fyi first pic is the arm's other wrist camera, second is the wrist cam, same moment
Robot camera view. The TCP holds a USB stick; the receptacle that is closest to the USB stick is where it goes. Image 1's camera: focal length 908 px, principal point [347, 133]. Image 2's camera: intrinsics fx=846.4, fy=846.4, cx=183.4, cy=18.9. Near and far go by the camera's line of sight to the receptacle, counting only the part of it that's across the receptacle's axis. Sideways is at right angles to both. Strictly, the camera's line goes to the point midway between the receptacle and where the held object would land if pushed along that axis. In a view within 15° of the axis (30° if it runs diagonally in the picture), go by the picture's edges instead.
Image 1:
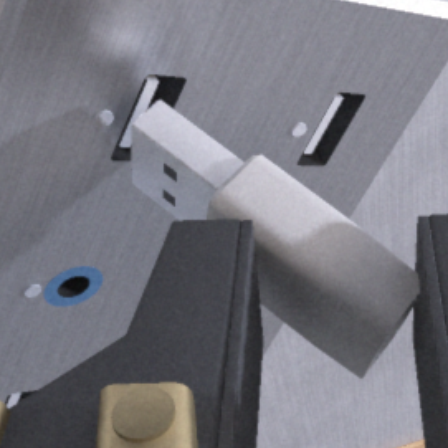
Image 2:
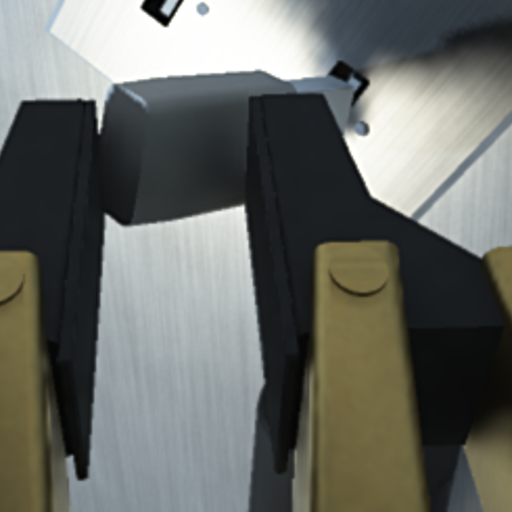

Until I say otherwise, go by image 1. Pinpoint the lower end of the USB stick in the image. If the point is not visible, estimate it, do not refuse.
[144, 142]
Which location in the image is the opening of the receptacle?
[148, 119]
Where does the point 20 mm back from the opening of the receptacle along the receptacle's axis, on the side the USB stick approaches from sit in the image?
[215, 248]
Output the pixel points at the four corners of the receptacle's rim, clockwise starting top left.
[146, 73], [188, 77], [149, 161], [109, 160]
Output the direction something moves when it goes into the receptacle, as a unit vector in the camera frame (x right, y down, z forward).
[-0.47, -0.65, 0.60]
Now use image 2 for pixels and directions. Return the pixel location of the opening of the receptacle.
[329, 103]
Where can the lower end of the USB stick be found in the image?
[333, 124]
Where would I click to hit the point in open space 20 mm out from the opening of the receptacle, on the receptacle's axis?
[280, 177]
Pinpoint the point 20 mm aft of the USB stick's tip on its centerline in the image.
[218, 140]
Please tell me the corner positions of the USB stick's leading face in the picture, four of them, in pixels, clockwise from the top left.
[329, 74], [356, 86], [336, 174], [311, 160]
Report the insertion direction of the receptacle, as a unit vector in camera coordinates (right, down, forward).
[0.42, -0.33, 0.84]
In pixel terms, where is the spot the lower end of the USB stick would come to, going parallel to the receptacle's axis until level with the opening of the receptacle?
[341, 111]
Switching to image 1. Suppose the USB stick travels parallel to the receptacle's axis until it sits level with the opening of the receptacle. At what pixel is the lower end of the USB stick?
[132, 119]
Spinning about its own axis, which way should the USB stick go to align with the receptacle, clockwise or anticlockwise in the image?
It should go clockwise.
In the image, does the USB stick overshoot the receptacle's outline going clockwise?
No.
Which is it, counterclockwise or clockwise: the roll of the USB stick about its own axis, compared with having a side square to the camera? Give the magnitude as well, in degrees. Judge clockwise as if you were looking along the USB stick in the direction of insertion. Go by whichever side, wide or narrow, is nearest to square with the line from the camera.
clockwise, 26°
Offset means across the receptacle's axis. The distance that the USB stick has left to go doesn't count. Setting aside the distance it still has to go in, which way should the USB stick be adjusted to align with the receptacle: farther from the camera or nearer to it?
Farther
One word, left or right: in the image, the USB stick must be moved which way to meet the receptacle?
right
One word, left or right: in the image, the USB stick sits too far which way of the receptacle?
left
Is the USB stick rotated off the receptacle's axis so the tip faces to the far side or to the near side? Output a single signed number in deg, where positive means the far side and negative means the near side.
-19
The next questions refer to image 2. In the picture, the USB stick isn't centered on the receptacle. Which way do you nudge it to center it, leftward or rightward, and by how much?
Leftward, 1.8 mm
